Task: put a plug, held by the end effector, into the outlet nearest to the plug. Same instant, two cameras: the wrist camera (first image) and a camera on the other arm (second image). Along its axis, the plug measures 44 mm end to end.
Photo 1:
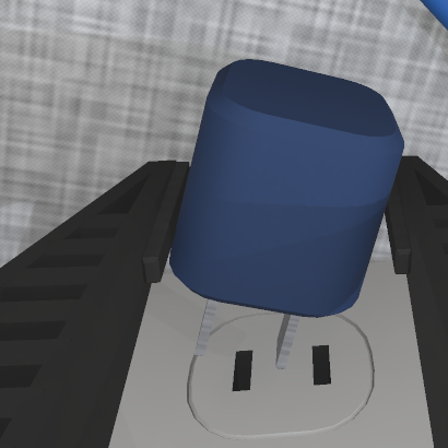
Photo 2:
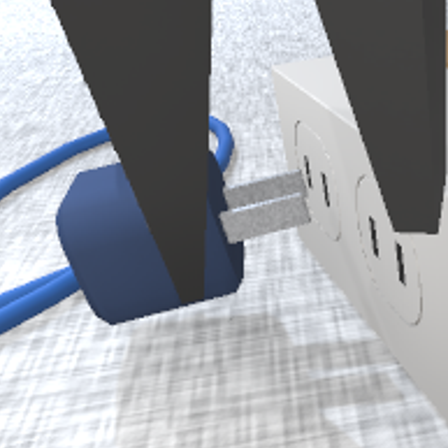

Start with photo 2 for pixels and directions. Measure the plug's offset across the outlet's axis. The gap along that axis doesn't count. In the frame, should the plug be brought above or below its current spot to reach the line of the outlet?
Above

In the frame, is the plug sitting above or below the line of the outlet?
Below

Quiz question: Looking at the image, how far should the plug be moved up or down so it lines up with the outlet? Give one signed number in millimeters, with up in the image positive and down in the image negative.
+2.3 mm

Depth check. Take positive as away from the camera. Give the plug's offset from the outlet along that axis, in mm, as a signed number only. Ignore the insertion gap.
-6.0

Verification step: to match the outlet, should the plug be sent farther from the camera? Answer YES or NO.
YES

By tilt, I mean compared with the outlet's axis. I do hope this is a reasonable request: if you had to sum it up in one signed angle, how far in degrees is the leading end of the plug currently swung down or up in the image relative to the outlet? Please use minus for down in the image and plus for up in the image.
+2°

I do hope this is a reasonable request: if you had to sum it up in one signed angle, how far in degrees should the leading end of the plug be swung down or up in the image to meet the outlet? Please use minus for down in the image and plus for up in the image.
-2°

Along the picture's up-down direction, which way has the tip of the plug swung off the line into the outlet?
Upward

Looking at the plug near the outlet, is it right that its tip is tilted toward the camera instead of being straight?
Yes

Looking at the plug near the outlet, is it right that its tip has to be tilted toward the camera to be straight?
No
